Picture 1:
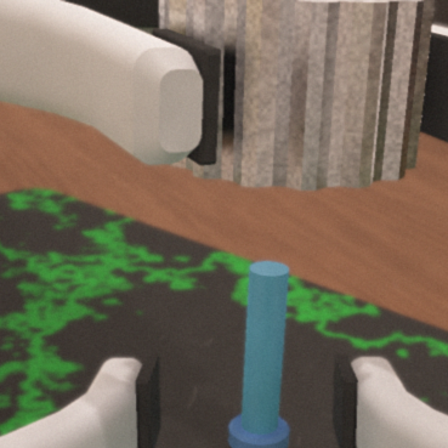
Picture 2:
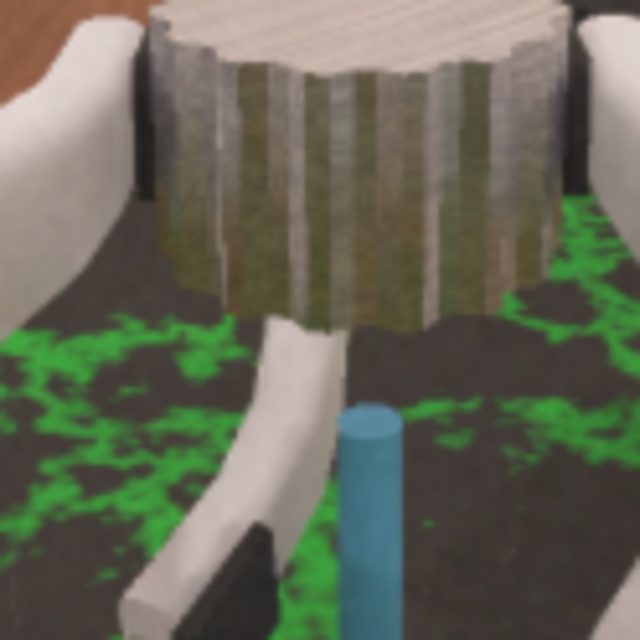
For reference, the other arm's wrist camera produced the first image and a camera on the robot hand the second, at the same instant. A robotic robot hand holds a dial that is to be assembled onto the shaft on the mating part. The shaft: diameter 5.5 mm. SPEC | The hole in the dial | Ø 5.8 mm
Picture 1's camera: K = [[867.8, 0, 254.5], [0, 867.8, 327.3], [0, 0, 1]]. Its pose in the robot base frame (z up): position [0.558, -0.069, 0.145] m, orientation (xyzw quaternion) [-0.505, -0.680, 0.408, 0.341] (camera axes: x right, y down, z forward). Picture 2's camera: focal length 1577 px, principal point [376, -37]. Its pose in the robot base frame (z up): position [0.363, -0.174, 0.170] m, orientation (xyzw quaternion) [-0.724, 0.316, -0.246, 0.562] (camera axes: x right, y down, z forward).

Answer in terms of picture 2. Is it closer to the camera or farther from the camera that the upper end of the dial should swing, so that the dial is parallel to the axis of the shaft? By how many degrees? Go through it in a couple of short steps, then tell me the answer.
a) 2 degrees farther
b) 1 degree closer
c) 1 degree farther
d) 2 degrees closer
Bottom at [359, 235]
10 mm back along its center line: [359, 121]
If it were straight, that would be at [359, 120]
The difference has a component of 1.2 px closer to the camera
At about 4.28 px/mm, that's 1.2 / 4.28 = 0.3 mm
Its upper end leans asin(0.3 / 10) = 2° that way, so its bottom points farther from the camera
Final answer: a

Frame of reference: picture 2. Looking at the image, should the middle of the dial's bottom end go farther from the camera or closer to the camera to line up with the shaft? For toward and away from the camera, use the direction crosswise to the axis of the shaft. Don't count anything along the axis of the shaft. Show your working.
Picture 2: bottom at [359, 235], shaft at [369, 421]
Picture 1: bottom at [288, 156], shaft at [269, 268]
Let g be the gap along the axis, d the offset away from picture 2's camera, and s the offset to the right in picture 2
s ≈ -0.8 mm
In picture 2 it looks 14.7 mm out along the axis: 0.86 g + 0.51 d = 14.7
In picture 1 it looks 14.6 mm out along the axis: 0.93 g - 0.32 d - 0.19 s = 14.6
Solving: g = 16.1 mm, d = 1.7 mm
Final answer: closer
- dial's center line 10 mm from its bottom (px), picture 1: [292, 76]
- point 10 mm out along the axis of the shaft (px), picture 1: [273, 198]
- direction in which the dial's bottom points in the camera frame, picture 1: [-0.03, 0.91, 0.41]
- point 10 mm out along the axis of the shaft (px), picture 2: [369, 312]
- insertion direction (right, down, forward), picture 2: [0.00, 0.97, 0.25]
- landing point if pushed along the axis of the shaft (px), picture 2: [359, 412]
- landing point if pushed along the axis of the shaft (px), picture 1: [280, 271]
